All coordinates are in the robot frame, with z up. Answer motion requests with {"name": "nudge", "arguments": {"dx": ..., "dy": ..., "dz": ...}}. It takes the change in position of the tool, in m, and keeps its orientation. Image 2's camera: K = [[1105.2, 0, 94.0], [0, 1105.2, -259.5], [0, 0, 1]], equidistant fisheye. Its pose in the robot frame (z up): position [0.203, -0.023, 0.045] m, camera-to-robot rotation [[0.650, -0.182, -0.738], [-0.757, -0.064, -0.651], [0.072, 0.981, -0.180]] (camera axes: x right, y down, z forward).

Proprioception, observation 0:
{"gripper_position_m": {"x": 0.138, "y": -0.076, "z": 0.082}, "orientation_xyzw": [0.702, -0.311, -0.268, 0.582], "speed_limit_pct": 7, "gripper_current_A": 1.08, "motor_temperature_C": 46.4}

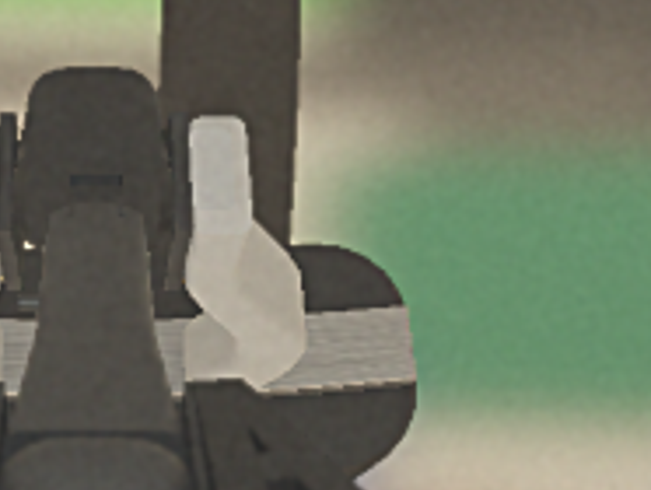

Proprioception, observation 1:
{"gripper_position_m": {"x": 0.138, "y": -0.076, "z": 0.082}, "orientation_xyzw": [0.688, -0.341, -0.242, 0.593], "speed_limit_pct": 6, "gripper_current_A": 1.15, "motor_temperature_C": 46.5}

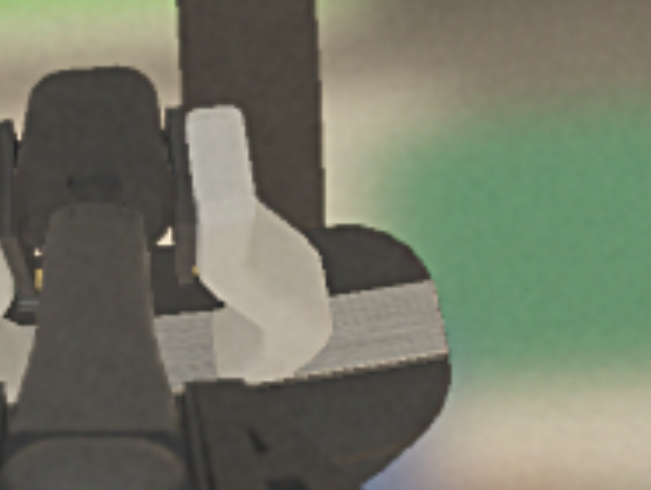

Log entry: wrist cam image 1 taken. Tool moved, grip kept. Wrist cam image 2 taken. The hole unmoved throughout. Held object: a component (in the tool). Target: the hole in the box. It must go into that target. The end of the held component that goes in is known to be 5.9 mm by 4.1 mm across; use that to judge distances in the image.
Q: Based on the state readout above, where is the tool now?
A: {"x": 0.138, "y": -0.076, "z": 0.082}
